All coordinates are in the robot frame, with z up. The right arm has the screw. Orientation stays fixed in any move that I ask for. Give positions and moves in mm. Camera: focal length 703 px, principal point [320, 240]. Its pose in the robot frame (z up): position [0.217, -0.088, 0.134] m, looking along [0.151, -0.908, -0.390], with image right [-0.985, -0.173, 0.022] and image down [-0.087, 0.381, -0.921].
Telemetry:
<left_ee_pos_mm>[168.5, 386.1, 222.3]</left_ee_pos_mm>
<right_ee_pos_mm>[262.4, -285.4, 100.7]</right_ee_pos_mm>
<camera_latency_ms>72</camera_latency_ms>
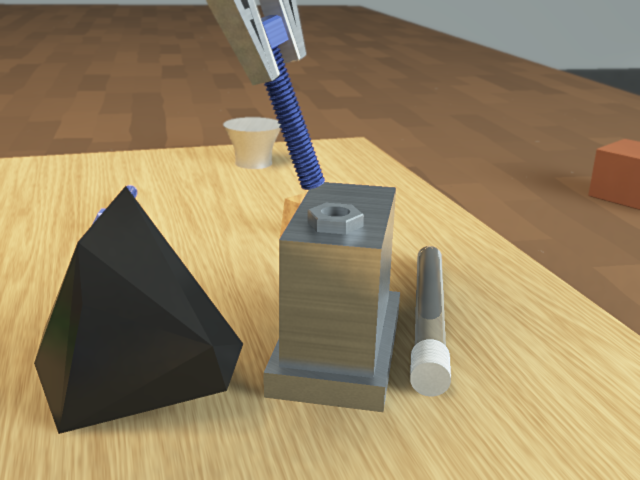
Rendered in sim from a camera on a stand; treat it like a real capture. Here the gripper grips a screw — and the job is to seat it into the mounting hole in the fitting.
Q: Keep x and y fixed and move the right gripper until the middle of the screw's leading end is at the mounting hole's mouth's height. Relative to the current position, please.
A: [0.0, 0.0, -8.4]
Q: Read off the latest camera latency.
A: 72 ms
